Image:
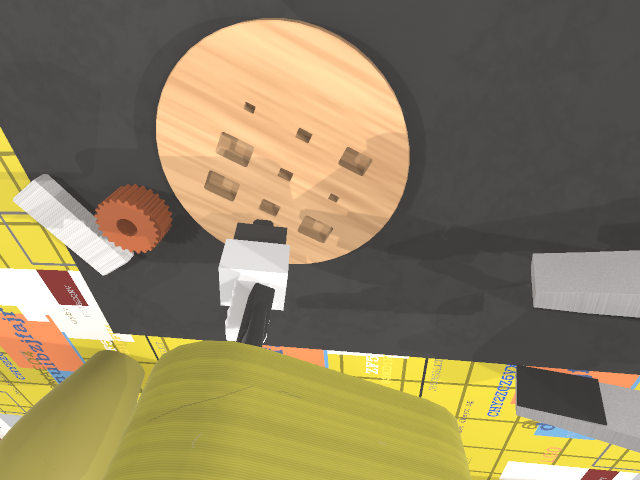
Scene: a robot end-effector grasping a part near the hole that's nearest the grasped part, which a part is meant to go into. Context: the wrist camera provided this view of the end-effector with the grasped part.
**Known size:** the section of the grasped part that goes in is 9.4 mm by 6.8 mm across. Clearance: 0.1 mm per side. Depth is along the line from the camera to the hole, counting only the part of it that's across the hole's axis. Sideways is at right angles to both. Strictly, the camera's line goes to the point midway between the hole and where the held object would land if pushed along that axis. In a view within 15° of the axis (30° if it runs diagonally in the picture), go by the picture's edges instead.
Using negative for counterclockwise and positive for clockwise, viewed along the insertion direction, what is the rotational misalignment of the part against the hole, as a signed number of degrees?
-17°
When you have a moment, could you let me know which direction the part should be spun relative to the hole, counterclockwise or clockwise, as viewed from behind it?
Clockwise
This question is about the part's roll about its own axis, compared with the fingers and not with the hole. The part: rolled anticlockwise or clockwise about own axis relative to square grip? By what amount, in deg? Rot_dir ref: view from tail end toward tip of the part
Anticlockwise, 17°
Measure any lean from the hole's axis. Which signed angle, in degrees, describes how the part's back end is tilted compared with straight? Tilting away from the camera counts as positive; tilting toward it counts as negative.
+2°
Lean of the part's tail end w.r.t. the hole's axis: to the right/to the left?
Right
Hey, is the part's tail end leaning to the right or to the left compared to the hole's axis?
Right
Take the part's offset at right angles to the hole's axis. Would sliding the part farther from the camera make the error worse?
No
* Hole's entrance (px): (269, 208)
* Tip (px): (263, 224)
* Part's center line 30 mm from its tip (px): (256, 269)
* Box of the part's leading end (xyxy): [256, 219, 271, 228]
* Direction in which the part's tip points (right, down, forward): [-0.01, -0.66, 0.75]
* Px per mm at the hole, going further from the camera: 1.6
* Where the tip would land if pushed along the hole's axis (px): (271, 205)
